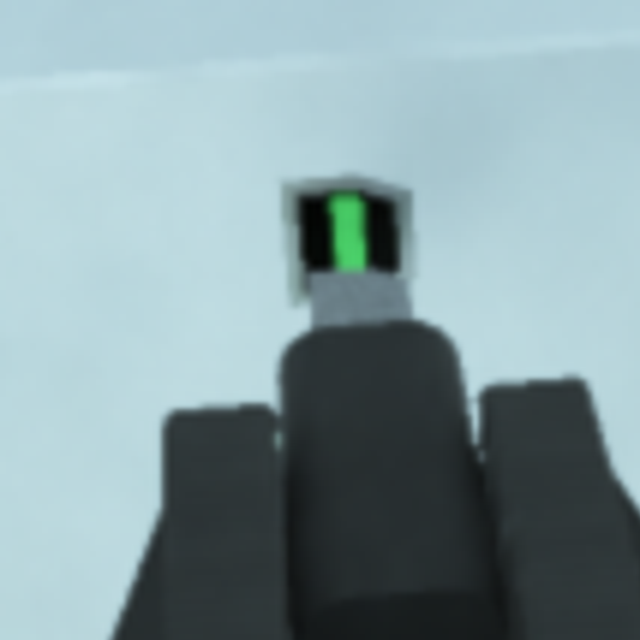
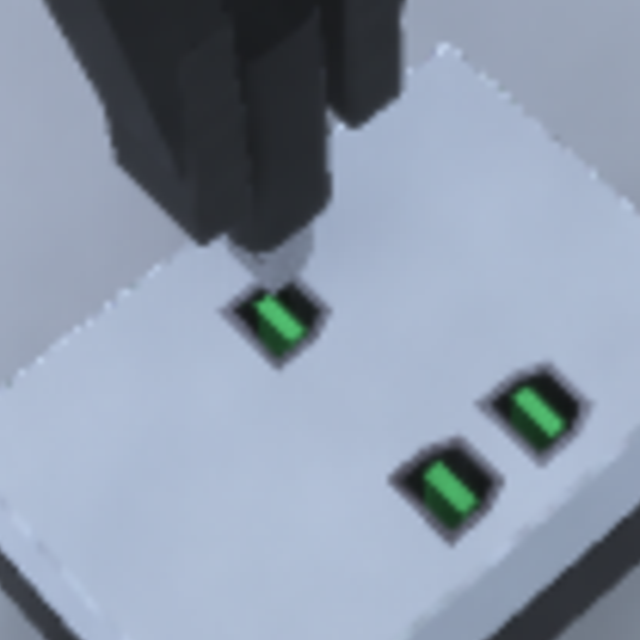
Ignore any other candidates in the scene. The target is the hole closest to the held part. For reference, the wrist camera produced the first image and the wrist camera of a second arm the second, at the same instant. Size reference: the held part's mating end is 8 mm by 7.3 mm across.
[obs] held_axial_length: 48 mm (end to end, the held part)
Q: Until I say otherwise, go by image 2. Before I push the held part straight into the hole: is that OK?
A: Yes. It's lined up and straight, so push it straight in.
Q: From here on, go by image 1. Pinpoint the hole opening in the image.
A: (349, 239)
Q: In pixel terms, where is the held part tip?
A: (360, 316)
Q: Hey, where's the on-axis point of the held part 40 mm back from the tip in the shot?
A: (395, 596)
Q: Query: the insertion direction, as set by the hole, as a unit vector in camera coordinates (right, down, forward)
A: [-0.04, -0.32, 0.95]
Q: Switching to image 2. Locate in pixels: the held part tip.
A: (273, 254)
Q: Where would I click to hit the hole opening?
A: (280, 314)
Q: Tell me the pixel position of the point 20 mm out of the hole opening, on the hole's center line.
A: (271, 232)
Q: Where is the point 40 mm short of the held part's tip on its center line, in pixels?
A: (252, 56)
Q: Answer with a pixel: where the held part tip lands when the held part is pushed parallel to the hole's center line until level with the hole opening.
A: (280, 313)
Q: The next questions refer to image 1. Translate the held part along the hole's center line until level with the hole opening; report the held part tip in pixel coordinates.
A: (351, 237)
